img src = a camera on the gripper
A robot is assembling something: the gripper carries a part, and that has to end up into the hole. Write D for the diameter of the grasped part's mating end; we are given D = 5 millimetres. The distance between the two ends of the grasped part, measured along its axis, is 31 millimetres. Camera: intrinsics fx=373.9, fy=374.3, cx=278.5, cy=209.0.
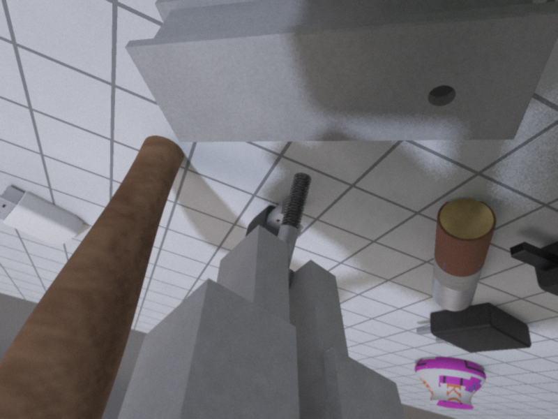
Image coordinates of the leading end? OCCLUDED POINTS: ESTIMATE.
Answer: (303, 176)
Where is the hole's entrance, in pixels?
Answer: (441, 96)
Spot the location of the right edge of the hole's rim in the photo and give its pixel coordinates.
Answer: (455, 96)
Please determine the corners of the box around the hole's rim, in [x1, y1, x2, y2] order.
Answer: [427, 85, 455, 106]
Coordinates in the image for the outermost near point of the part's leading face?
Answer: (302, 172)
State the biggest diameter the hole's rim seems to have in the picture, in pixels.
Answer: 29 px
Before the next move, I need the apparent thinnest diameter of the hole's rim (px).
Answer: 20 px
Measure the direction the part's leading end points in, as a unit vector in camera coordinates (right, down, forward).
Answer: [0.25, -0.89, 0.37]
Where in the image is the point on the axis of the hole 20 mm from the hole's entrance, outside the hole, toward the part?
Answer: (447, 171)
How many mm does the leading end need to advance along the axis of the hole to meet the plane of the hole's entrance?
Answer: 2.8 mm
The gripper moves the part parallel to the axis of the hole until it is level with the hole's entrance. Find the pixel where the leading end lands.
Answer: (304, 168)
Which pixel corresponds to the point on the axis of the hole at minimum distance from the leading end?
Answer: (442, 105)
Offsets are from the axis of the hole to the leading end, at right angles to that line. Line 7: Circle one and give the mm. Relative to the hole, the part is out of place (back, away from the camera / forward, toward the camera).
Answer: Back, away from the camera, 25.6 mm
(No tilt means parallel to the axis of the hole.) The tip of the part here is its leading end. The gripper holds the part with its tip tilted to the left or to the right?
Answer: The tip is tilted to the right.
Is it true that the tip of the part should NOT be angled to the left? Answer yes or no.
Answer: no
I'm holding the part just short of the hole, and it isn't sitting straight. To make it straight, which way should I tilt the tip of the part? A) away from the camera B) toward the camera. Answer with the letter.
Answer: A
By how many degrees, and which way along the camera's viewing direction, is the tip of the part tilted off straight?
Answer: 9.5° toward the camera
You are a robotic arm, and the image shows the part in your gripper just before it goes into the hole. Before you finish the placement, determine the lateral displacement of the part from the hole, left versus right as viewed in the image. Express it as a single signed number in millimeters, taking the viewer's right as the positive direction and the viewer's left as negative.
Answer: -29.9 mm
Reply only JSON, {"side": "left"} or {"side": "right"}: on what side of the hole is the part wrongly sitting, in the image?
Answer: {"side": "left"}
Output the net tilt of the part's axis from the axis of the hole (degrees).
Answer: 10.9°
